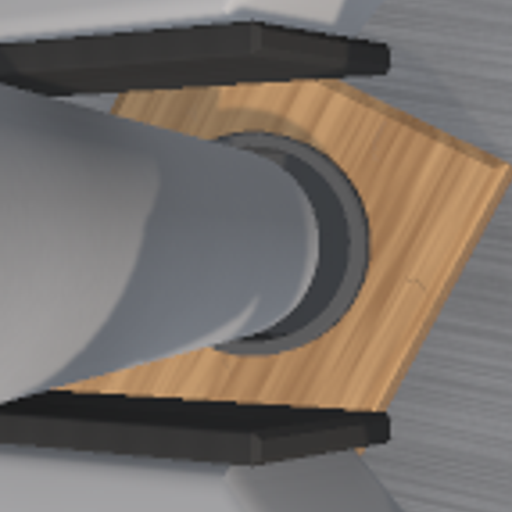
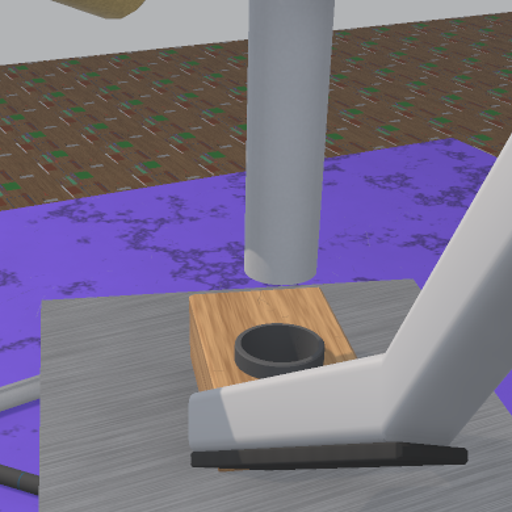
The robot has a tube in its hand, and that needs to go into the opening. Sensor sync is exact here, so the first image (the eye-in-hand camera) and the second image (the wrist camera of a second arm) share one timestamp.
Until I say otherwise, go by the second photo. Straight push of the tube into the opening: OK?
Yes. It's lined up and straight, so guide it straight in.
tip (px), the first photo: (222, 243)
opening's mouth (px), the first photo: (250, 243)
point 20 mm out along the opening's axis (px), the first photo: (215, 243)
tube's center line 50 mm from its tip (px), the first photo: (93, 243)
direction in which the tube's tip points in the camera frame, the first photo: [0.34, 0.00, 0.94]
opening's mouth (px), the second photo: (279, 343)
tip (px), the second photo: (280, 269)
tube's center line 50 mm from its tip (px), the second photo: (289, 61)
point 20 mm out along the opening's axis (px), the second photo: (282, 274)
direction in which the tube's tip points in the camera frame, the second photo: [-0.01, 0.79, 0.61]
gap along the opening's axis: 22 mm
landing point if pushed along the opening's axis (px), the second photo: (277, 344)
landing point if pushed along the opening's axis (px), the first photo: (259, 243)
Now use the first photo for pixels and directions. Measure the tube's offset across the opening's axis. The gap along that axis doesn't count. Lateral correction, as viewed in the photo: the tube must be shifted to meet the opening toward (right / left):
Left
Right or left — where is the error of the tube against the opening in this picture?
Right
